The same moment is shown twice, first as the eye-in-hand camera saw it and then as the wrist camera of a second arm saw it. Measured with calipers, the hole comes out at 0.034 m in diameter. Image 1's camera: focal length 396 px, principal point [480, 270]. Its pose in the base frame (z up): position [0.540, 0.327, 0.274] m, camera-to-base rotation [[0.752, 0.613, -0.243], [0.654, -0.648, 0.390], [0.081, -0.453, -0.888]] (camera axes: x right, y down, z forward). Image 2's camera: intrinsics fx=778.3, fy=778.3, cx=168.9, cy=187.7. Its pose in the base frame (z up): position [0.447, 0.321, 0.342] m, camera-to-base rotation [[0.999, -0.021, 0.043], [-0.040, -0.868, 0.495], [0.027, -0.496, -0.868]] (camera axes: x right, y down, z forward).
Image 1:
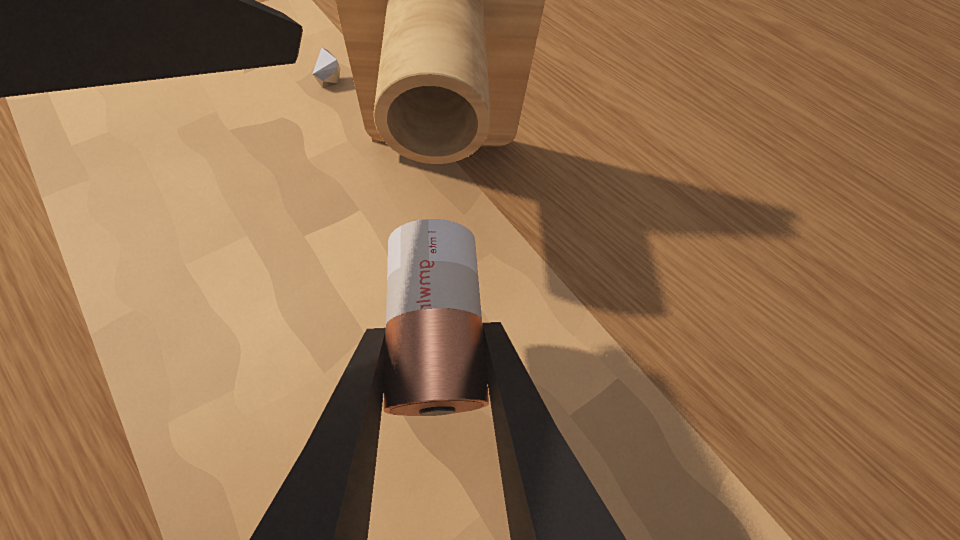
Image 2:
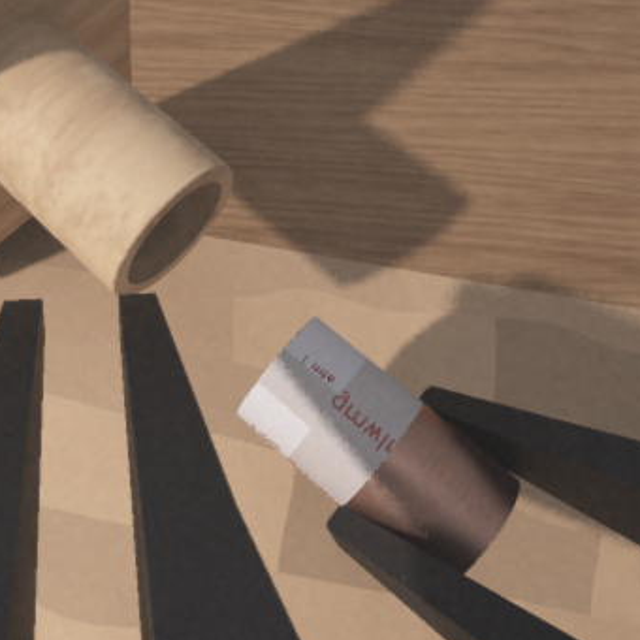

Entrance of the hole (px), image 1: [433, 124]
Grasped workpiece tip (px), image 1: [432, 242]
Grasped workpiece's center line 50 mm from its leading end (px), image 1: [436, 373]
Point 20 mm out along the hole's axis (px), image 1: [431, 165]
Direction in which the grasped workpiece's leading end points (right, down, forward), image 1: [-0.08, -0.89, 0.44]
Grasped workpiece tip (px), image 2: [276, 364]
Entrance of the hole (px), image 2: [175, 233]
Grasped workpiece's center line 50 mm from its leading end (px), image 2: [437, 501]
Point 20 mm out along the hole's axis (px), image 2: [233, 286]
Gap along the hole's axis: 38 mm
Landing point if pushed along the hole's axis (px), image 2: [173, 269]
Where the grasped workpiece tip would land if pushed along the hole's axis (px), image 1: [434, 165]
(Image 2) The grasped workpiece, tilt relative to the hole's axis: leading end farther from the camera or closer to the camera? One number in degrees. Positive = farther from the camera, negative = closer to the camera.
-1
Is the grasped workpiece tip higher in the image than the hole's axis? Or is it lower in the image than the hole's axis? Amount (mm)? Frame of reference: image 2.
Lower, 7 mm
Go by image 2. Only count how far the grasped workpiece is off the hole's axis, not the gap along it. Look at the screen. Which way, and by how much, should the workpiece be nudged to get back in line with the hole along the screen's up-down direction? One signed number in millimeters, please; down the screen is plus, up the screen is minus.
-7 mm
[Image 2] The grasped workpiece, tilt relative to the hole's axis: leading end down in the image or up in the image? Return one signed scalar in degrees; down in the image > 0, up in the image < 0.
3
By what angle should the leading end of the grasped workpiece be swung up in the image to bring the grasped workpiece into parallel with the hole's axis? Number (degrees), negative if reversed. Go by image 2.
3
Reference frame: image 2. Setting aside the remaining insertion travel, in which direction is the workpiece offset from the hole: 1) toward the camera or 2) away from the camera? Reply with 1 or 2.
2
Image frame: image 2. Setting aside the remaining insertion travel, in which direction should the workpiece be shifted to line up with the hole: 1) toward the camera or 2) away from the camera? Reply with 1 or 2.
1
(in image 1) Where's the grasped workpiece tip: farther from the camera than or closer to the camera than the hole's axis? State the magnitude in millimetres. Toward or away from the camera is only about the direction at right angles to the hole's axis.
Farther, 22 mm
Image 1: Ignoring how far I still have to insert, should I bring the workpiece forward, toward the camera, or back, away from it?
I should bring it forward.
